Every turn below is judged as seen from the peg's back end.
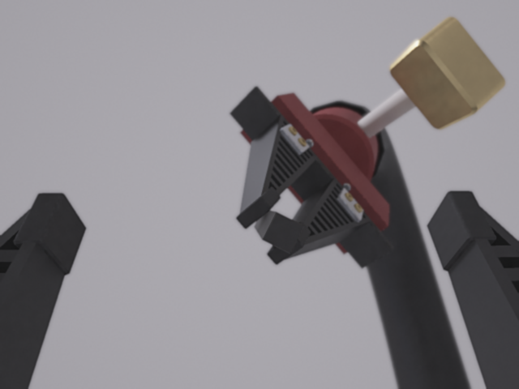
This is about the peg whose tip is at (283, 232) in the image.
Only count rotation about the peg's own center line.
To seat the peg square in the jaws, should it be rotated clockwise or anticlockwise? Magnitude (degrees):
23° anticlockwise

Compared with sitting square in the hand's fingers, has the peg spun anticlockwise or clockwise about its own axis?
clockwise

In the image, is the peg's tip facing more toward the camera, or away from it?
toward
